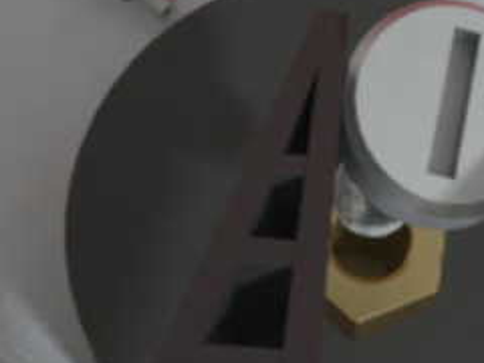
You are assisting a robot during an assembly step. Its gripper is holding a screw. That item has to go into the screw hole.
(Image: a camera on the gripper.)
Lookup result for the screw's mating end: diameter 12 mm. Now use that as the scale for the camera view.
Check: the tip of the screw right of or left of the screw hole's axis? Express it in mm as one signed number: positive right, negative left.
-1.8

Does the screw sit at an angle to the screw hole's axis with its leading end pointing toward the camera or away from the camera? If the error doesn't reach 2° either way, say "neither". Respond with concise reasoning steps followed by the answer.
If it were straight, the screw would be seen about 22° from end-on
It's seen about 14° from end-on
Its back end leans 22 - 14 = 8° toward the camera, so its leading end points away from the camera
Answer: away

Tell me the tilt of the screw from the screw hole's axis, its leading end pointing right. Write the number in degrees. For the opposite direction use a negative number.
-7

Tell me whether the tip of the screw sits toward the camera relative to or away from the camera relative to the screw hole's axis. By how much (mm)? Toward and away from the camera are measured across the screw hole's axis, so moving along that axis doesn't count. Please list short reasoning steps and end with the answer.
Leading end at (371, 193), screw hole at (372, 235)
Gap along the axis ≈ 27.0 mm
Pushed straight in, it lands at (354, 256)
Its miss has a component of 25.8 px toward the camera
Scale that way ≈ 6.22 px/mm
Offset = 25.8 / 6.22 = 4.1 mm
Answer: toward, 4.1 mm

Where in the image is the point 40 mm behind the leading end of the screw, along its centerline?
(434, 123)

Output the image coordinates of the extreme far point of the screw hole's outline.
(383, 196)

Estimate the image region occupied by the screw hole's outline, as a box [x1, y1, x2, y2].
[330, 194, 413, 277]

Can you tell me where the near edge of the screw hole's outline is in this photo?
(360, 276)

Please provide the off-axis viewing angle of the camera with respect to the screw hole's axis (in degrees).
20°

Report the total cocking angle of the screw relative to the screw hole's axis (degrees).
11°
